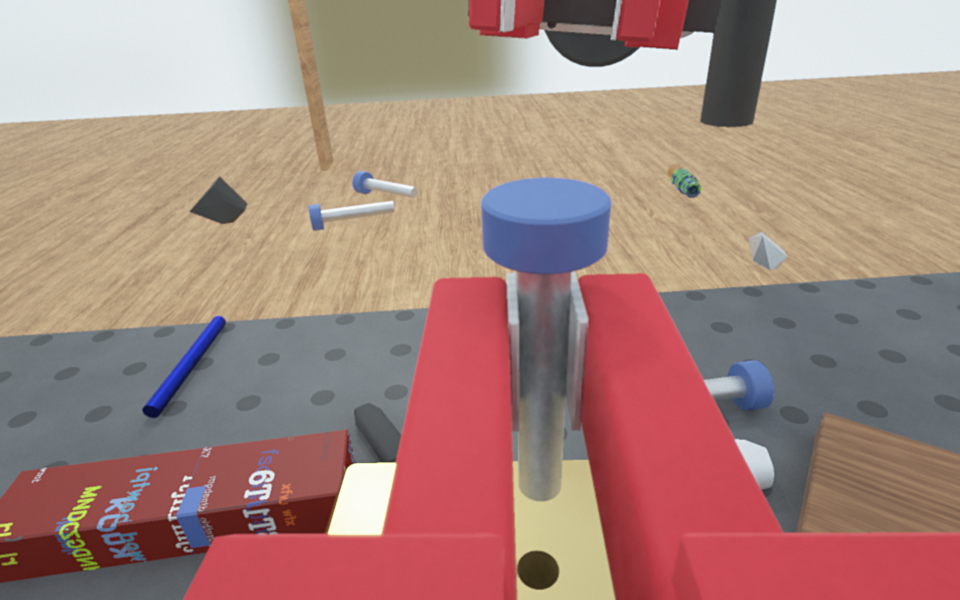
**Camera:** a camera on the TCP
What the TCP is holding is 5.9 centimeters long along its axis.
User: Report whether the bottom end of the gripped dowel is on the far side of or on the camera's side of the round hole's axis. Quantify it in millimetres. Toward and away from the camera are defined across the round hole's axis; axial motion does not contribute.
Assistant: 0.0 mm

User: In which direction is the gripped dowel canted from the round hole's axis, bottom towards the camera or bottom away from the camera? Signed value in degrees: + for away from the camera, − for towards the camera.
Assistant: 0
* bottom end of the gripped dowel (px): (539, 484)
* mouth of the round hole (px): (538, 569)
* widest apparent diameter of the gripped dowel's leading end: 43 px
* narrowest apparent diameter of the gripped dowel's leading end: 34 px
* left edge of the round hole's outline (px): (516, 567)
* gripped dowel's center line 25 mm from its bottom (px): (541, 384)
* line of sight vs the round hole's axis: 33 deg
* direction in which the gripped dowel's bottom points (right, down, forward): [0.04, 0.86, 0.50]
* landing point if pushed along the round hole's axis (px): (538, 569)
